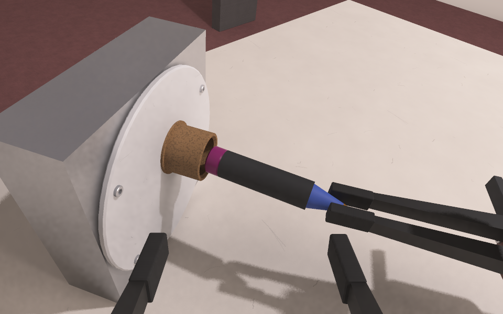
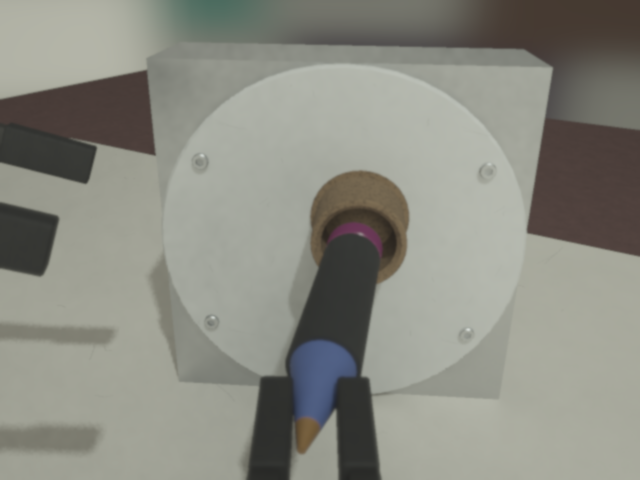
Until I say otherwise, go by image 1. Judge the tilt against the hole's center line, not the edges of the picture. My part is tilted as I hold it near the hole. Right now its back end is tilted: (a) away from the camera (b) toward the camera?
b
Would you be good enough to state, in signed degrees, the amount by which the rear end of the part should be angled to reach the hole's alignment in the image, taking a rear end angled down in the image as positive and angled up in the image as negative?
-3.7°
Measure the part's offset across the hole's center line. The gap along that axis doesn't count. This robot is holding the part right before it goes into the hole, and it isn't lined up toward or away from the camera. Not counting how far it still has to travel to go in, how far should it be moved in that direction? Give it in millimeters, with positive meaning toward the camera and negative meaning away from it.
-1 mm
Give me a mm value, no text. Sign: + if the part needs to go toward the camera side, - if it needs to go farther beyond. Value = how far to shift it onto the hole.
-1
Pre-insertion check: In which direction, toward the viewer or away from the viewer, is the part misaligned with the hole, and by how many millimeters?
Toward the viewer, 1 mm
